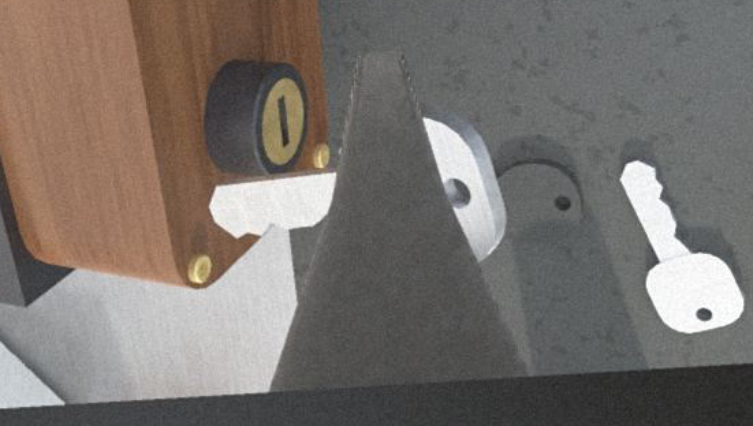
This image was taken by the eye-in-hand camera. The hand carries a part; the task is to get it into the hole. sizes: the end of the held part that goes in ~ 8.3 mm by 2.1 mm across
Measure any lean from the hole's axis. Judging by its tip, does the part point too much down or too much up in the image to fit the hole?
down

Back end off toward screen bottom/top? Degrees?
Toward screen top, 11°

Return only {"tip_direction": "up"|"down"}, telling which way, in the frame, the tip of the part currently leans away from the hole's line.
{"tip_direction": "down"}

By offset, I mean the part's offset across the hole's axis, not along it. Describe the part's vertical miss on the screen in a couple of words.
Too far down

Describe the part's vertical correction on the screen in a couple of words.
Move it up

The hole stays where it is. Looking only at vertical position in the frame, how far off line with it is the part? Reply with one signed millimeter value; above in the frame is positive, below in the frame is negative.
-14.9 mm

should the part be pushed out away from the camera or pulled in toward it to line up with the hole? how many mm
pushed out away from the camera, 20.9 mm

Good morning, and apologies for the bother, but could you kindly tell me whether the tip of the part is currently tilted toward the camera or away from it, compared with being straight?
Away

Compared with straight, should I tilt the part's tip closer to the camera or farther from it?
Closer to the camera.
